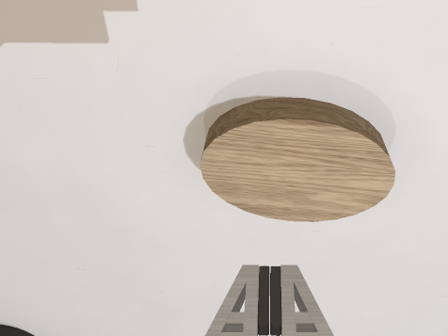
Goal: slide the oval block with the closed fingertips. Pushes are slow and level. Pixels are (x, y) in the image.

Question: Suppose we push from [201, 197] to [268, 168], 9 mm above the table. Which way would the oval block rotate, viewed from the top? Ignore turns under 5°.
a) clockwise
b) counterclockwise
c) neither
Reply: c
